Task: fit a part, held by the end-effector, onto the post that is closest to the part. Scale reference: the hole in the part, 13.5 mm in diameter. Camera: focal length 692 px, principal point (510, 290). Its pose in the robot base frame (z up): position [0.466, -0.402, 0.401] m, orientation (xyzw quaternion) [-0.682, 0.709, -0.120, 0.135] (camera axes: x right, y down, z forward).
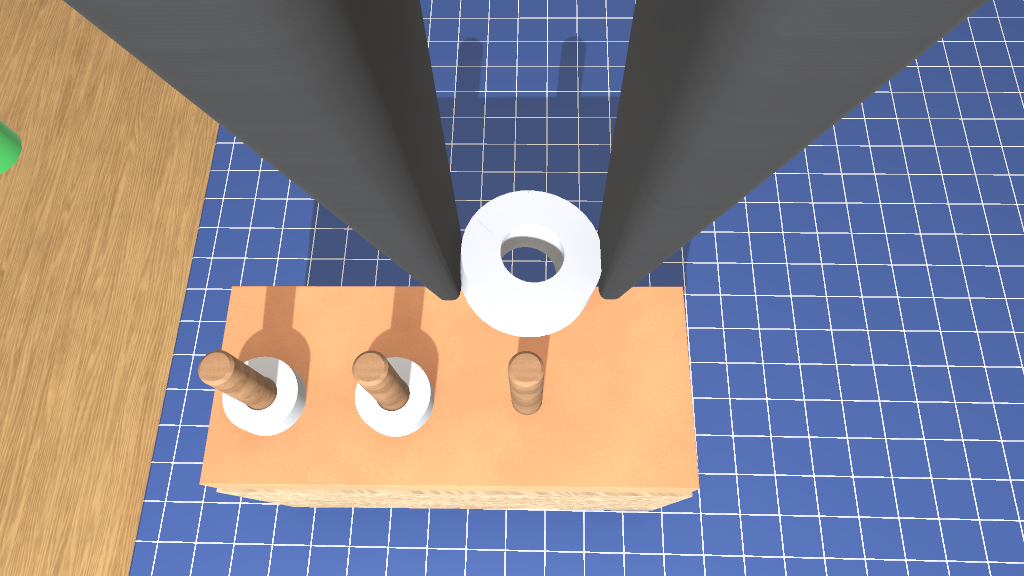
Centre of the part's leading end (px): (526, 274)
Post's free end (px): (526, 367)
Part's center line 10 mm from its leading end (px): (531, 255)
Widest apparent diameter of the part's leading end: 133 px
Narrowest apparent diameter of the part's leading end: 121 px
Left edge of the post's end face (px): (510, 367)
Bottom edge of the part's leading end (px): (527, 337)
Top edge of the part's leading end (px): (525, 215)
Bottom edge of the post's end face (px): (526, 382)
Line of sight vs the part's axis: 24°
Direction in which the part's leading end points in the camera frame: [-0.09, 0.37, 0.92]

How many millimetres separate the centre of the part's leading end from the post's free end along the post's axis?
Hard to tell when looking along the axis: about 74 to 98 mm. A side view would settle it.
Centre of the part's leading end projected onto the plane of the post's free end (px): (528, 365)
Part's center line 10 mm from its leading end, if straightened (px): (526, 256)

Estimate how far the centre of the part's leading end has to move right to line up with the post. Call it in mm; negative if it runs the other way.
-1

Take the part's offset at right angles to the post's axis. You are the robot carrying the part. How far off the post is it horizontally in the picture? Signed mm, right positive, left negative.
+1 mm

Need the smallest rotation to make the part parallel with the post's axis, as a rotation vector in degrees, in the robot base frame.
[-7, -1, 0]

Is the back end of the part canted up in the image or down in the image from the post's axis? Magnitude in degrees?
1° up

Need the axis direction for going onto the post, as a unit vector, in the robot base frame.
[0.00, 0.00, -1.00]

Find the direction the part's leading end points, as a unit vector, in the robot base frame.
[-0.02, 0.12, -0.99]

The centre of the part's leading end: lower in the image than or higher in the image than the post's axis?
Higher

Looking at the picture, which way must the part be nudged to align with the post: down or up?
Down

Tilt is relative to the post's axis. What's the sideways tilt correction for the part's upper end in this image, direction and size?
Left, 7°

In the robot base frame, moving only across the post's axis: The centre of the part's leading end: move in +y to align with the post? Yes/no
Yes
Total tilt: 7°
